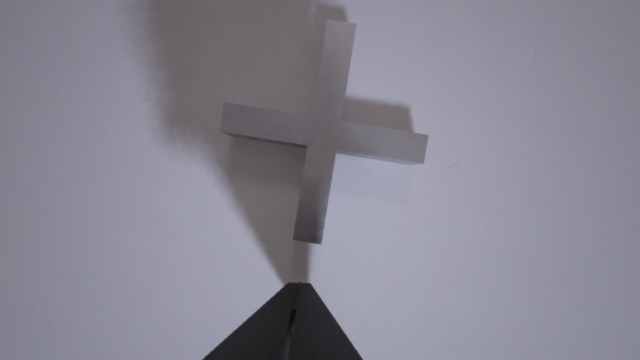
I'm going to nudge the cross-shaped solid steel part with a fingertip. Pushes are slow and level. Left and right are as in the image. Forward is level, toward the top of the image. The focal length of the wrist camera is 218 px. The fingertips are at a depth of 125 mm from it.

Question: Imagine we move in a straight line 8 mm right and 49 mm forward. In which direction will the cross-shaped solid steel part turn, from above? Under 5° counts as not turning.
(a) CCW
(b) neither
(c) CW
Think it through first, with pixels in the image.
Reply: The push goes from (299, 293) to (313, 208).
In the image, it goes mostly up.
The center of mass is at (324, 135).
The push's line passes through the center of mass.
Pushing up, through the center of mass, slides it with almost no turn.
Answer: b
